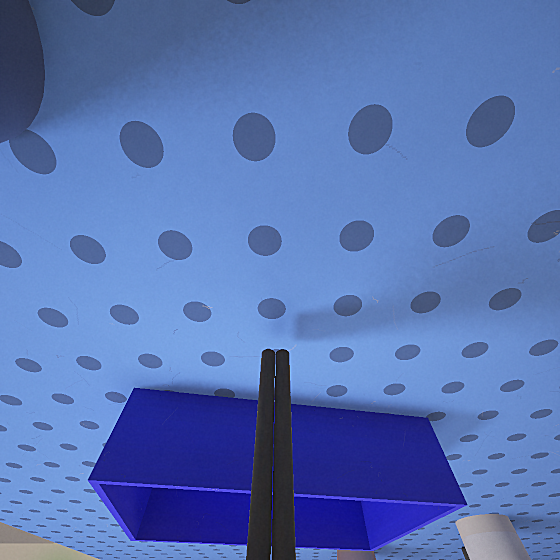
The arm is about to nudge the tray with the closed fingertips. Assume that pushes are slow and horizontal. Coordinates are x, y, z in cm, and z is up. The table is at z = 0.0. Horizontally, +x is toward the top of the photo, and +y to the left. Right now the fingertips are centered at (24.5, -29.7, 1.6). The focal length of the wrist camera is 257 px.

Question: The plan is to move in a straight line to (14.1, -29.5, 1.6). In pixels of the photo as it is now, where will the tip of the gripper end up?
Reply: (273, 458)

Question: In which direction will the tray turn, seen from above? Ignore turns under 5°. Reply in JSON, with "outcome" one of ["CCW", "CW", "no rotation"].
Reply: {"outcome": "no rotation"}

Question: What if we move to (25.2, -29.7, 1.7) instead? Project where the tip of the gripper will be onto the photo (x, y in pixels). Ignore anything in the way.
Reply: (275, 350)

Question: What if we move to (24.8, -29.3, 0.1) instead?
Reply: (266, 329)

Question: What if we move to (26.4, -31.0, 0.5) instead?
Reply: (306, 311)

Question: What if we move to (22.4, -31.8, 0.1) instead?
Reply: (316, 361)
